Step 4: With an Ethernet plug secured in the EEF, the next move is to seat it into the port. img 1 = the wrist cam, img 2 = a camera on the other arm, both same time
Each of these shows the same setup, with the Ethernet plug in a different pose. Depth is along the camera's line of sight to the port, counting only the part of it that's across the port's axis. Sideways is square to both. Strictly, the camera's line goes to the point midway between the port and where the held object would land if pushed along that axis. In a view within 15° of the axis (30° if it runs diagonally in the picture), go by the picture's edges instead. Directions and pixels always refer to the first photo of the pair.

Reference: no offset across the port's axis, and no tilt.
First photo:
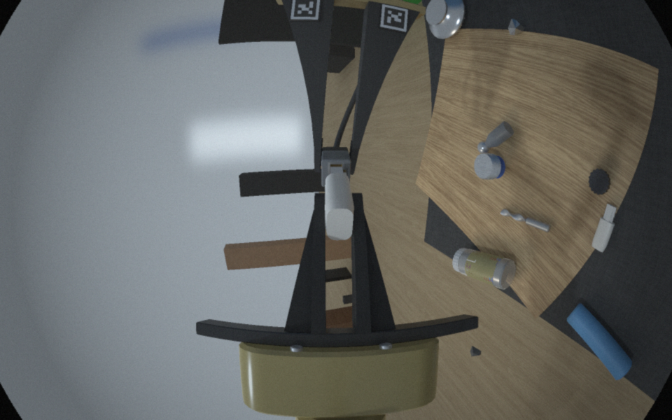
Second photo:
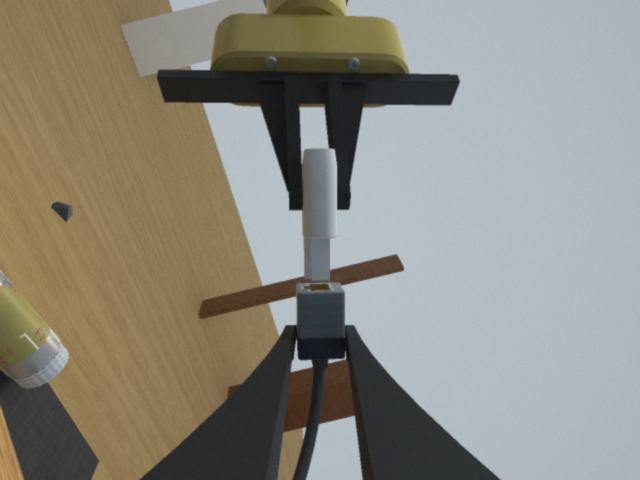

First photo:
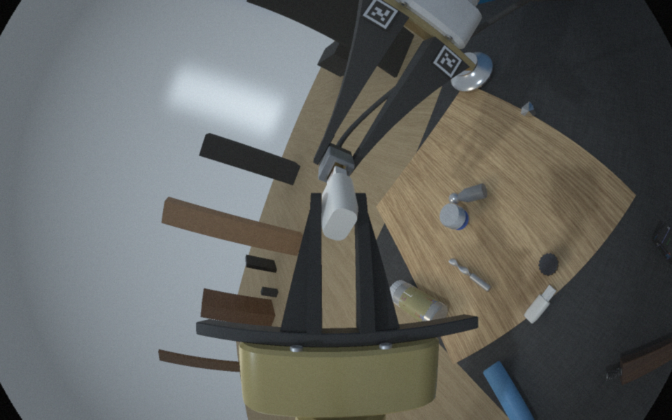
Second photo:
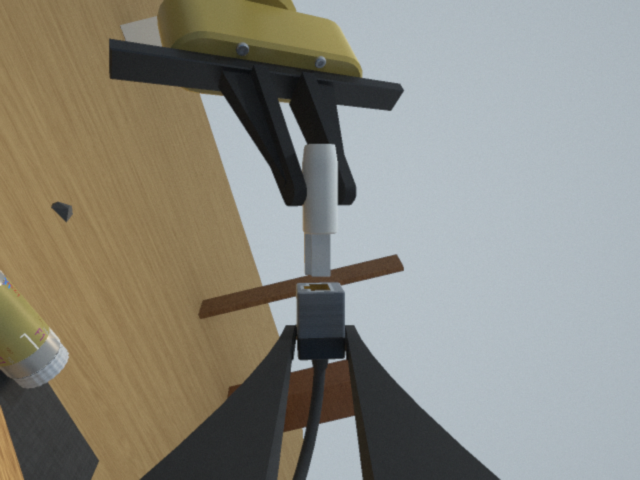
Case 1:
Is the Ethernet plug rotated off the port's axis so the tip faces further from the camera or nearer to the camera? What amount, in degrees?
0°

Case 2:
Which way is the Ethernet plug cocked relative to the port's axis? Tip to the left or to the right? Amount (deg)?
0°

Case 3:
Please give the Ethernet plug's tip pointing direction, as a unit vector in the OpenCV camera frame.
[-0.02, -0.55, 0.83]

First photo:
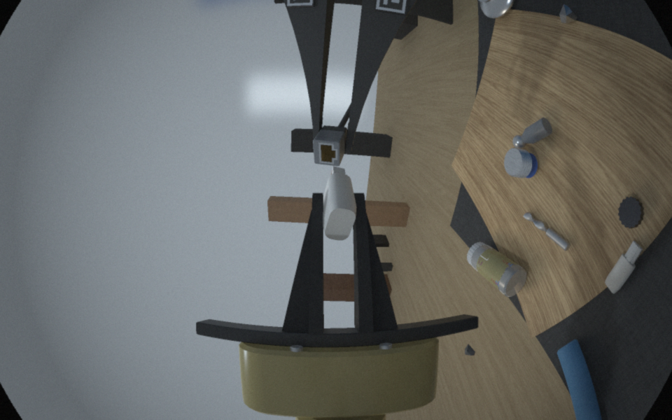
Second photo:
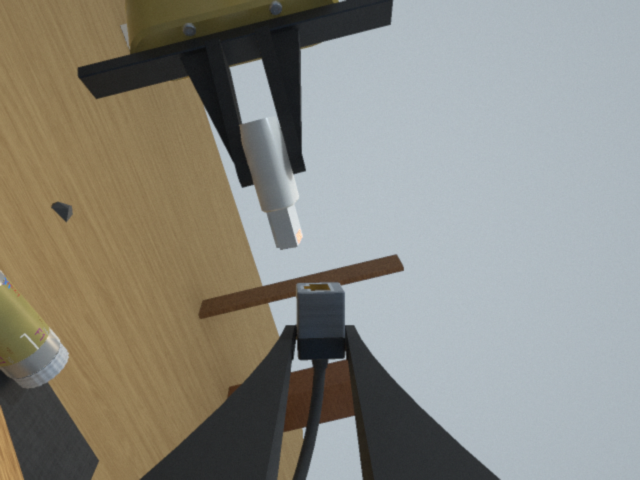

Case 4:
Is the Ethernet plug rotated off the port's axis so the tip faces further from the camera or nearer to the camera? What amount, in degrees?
14° further

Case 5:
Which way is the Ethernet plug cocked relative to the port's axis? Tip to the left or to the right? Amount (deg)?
10° left

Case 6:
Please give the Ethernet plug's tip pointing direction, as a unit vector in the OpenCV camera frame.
[-0.02, -0.55, 0.83]

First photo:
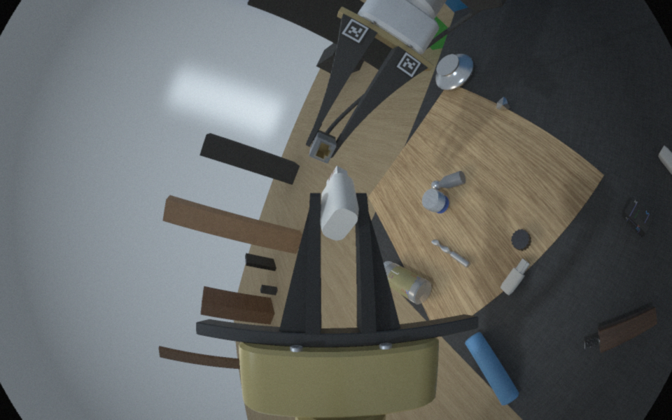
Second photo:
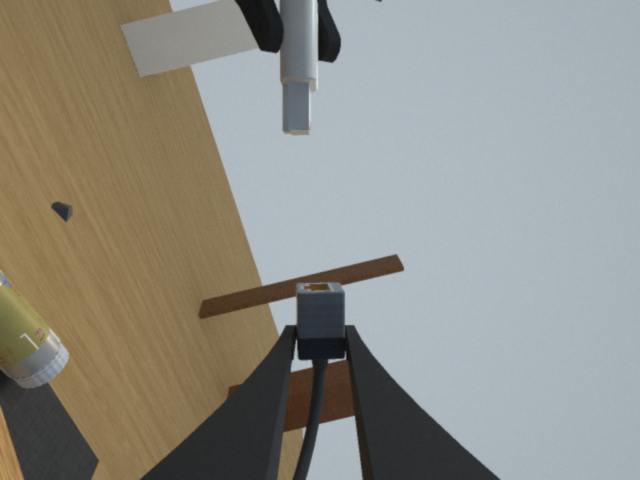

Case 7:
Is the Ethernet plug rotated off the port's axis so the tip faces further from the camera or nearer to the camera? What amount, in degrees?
0°

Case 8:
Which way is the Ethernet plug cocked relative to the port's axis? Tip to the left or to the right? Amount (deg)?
0°

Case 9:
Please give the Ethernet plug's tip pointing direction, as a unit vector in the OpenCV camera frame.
[-0.01, -0.55, 0.83]

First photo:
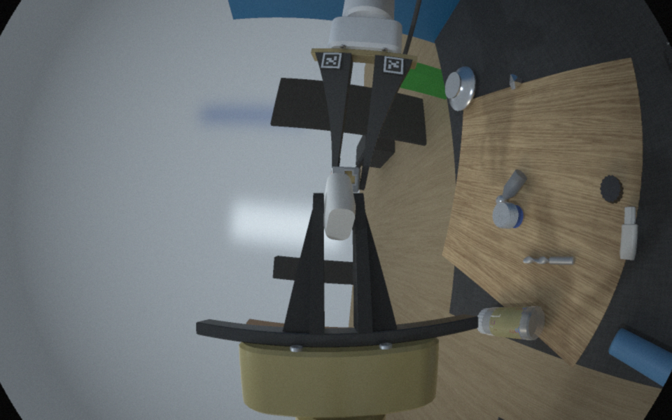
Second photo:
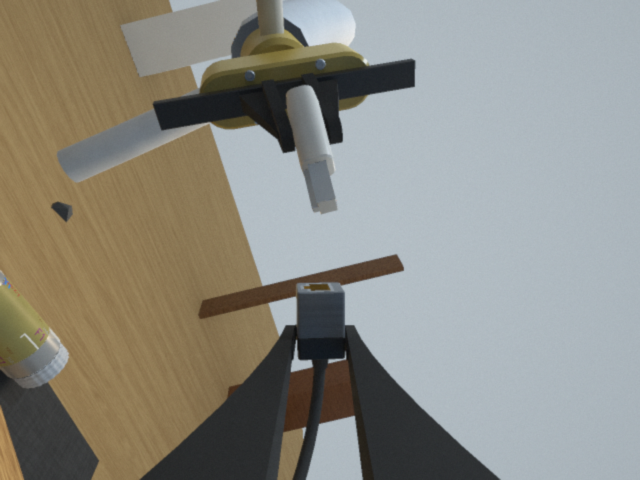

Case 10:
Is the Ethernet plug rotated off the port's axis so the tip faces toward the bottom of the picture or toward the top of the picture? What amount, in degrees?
24° up

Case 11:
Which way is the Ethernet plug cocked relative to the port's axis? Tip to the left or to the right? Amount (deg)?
10° left

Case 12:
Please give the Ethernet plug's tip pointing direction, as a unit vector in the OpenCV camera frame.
[-0.02, -0.55, 0.83]

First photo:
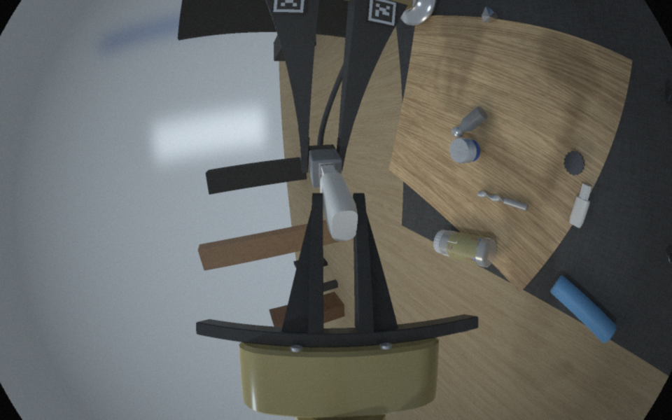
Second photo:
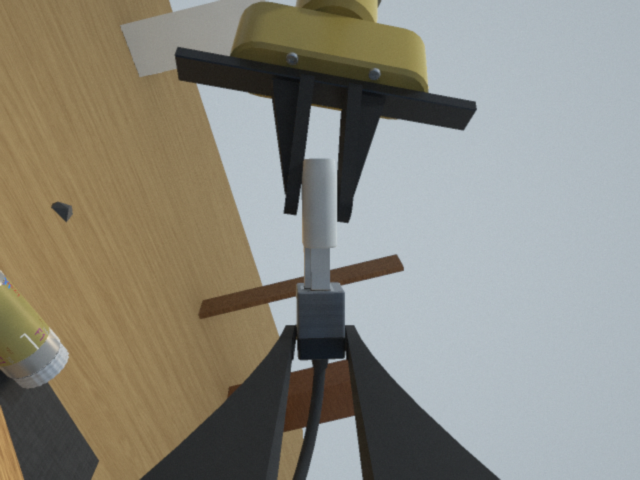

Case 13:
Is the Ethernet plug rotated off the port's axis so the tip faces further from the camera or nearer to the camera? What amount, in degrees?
0°

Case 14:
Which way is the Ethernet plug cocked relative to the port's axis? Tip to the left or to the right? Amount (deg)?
0°

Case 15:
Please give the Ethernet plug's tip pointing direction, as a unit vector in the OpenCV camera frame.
[-0.18, -0.59, 0.79]
